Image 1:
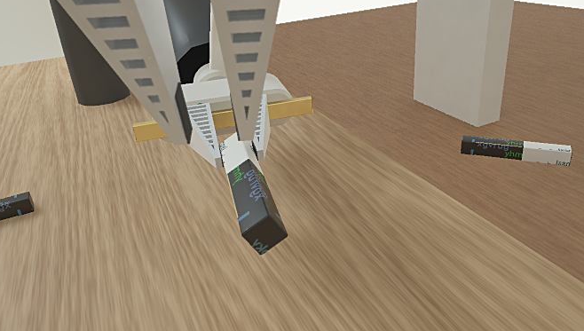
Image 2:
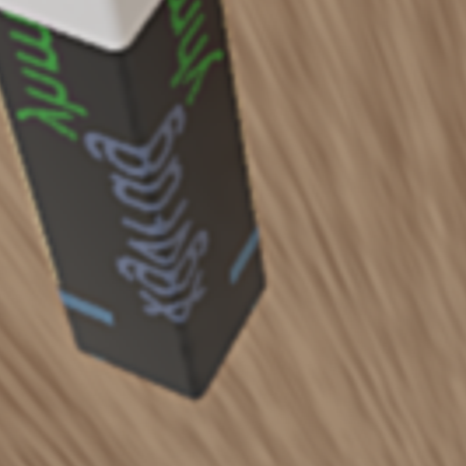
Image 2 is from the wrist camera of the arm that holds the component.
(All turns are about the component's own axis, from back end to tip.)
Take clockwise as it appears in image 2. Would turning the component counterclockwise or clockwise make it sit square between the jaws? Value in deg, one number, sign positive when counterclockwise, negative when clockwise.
+28.5
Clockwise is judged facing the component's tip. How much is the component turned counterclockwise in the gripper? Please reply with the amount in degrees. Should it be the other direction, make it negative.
+28.5
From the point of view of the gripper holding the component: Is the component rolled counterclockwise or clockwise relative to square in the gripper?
Clockwise
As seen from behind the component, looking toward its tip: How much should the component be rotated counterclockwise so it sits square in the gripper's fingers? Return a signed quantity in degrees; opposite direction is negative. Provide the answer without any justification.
+28.5
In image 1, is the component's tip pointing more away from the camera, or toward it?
Toward
